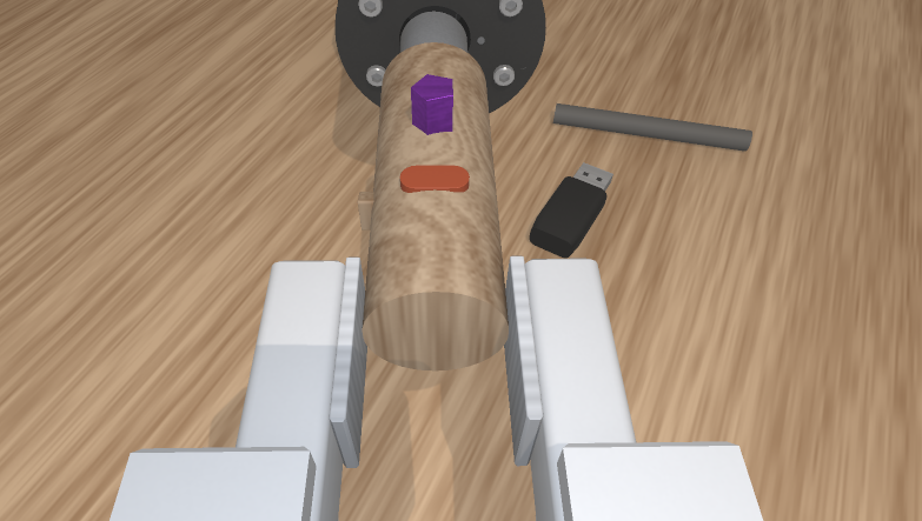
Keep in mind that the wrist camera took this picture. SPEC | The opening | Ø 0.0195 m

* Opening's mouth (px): (435, 40)
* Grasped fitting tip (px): (433, 41)
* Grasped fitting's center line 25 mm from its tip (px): (434, 97)
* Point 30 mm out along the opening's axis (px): (435, 108)
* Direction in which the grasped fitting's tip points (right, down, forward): [-0.01, -0.79, 0.61]
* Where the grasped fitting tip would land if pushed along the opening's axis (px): (433, 38)

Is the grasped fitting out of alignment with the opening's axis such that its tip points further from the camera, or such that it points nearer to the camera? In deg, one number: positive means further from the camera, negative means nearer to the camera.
-0.2
